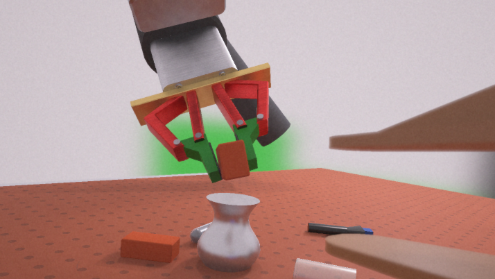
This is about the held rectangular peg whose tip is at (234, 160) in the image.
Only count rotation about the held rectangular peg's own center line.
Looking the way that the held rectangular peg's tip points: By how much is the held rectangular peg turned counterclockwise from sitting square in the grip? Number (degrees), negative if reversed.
7
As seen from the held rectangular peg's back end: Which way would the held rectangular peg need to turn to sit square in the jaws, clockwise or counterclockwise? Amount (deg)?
Clockwise, 7°
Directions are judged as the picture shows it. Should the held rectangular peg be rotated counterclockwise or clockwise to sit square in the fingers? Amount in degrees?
Counterclockwise, 7°
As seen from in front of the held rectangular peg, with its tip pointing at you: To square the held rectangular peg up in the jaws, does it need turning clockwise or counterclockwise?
Counterclockwise
